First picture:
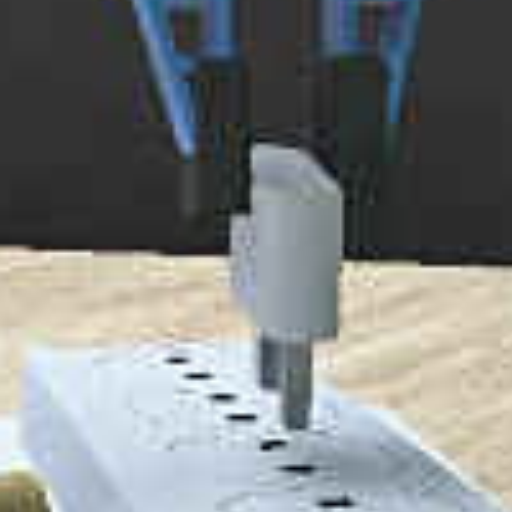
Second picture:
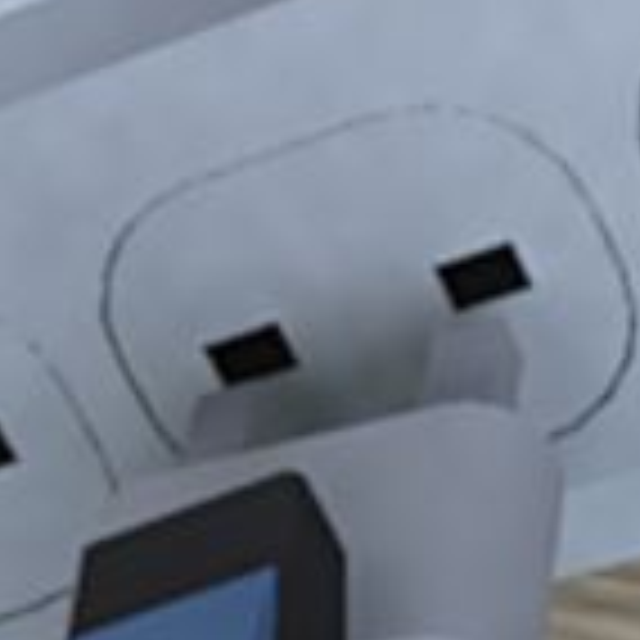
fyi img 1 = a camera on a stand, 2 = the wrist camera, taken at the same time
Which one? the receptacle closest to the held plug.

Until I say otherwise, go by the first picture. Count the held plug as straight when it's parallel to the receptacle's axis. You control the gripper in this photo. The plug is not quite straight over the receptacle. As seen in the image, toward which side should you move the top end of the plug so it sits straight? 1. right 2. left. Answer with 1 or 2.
2
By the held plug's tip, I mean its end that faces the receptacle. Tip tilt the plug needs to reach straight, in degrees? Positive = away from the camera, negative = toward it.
-7°
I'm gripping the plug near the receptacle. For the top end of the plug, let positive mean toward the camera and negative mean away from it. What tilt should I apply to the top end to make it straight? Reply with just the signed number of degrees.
-7
